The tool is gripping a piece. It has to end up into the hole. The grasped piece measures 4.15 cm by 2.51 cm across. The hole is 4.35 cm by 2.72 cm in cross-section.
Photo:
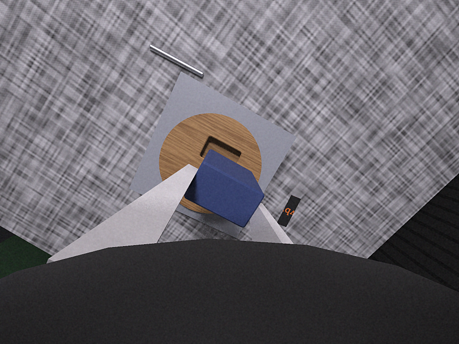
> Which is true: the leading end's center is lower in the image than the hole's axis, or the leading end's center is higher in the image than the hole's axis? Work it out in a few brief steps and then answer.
Leading end at [224, 173], hole at [220, 154]
Gap along the axis ≈ 75.8 mm
Pushed straight in, it lands at [223, 157]
Its miss has a component of 3.4 px down in the image
Scale that way ≈ 0.83 px/mm
Offset = 3.4 / 0.83 = 4.1 mm
Final answer: Lower
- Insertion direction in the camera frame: [-0.03, -0.25, 0.97]
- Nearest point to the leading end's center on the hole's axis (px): [220, 168]
